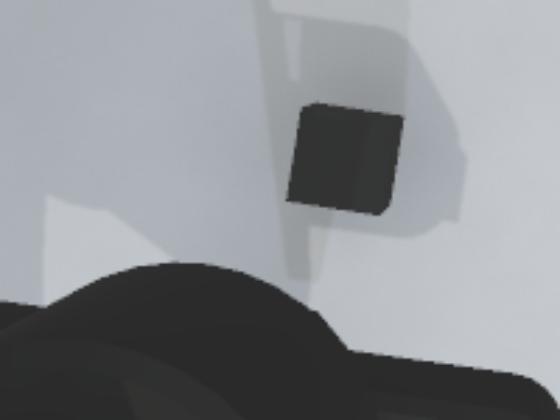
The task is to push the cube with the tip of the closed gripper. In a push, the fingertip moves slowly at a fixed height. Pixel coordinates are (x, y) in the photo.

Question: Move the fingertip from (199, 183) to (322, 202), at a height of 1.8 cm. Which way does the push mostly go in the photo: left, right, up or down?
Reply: right

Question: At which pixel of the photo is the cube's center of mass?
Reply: (347, 157)

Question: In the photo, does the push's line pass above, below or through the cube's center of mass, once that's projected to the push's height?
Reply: Below it

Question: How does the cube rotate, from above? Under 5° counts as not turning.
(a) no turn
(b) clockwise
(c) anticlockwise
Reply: c
